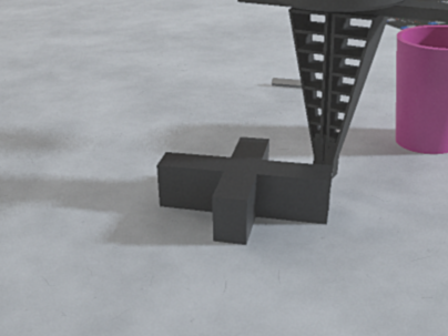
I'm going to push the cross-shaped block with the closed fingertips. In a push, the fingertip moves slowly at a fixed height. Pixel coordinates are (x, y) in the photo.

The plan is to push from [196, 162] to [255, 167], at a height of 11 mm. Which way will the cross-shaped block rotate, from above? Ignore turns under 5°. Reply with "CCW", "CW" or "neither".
CW
